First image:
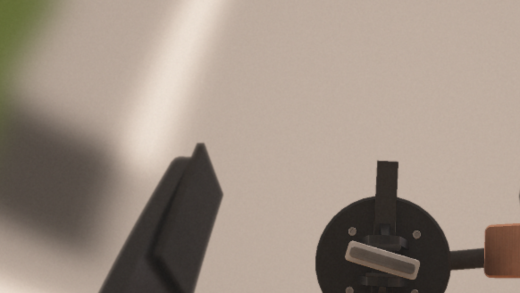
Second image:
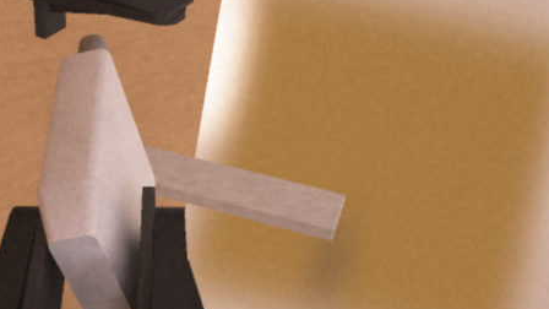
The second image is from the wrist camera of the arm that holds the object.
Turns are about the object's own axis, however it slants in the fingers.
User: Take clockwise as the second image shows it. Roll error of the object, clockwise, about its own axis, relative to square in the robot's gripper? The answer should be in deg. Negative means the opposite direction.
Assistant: -14

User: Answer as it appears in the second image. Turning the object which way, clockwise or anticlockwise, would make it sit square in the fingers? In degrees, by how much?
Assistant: Clockwise, 14°

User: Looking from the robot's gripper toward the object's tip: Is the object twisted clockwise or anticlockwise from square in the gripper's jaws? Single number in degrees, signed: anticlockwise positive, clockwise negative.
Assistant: 14
